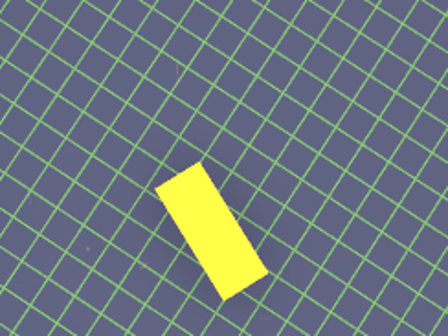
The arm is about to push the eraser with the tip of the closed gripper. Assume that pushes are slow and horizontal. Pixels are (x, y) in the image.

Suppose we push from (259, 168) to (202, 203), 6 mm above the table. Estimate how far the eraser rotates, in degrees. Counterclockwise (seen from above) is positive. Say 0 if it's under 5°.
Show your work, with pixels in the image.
In the image, it goes mostly left.
The center of mass is at (210, 230).
The push's line passes above the center of mass.
Pushing left, above the center of mass, turns it counterclockwise.
Answer: 28
